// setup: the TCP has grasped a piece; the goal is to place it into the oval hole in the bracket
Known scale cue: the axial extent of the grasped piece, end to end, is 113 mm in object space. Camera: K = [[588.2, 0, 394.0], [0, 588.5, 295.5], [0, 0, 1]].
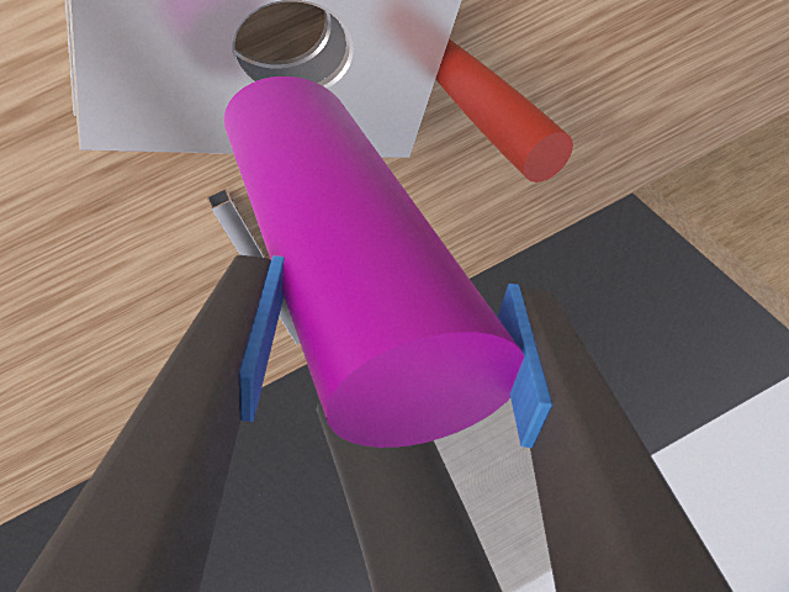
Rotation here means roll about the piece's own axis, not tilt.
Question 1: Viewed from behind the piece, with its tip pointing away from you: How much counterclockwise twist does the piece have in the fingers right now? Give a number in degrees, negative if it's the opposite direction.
-7
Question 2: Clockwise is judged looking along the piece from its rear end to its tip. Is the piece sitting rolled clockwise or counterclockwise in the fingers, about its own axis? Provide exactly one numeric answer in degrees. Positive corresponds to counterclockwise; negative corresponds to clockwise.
-7
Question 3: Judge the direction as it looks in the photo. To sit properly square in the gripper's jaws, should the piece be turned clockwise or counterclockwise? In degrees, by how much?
counterclockwise, 7°
